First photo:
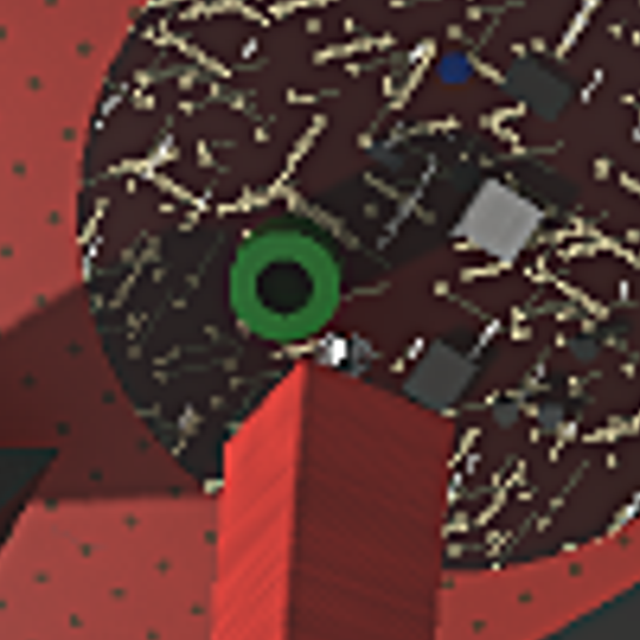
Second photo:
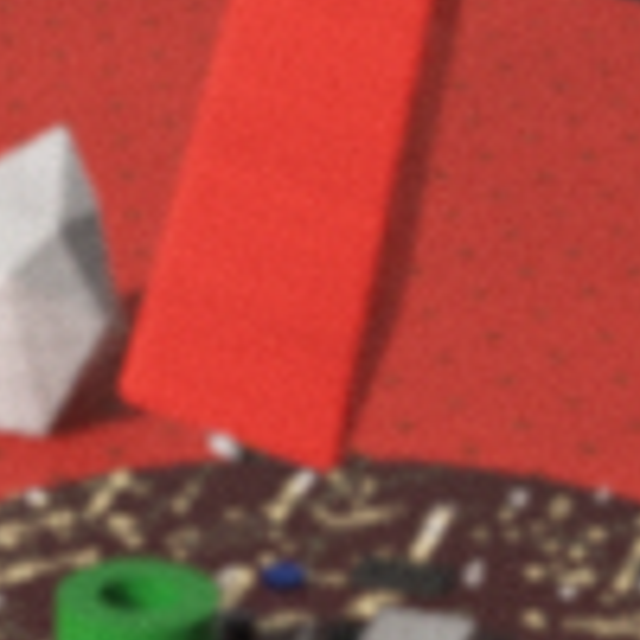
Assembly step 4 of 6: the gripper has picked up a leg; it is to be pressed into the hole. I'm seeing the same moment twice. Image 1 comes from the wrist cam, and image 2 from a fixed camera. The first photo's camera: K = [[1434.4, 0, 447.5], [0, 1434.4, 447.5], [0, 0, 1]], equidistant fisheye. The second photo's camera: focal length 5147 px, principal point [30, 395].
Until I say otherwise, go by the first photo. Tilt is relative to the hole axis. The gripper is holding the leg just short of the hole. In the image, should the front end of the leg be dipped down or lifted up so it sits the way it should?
down

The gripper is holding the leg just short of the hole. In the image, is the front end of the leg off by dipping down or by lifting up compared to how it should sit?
up

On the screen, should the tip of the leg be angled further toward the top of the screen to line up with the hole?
No

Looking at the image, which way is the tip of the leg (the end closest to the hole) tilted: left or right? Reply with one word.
right

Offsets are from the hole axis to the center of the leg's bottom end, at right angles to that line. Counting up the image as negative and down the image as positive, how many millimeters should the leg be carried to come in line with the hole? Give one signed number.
-5.0 mm

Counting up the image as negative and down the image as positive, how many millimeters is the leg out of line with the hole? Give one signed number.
+5.0 mm

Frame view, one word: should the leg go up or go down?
up

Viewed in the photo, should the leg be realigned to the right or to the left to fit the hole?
Left

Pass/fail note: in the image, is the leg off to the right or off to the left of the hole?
Off to the right
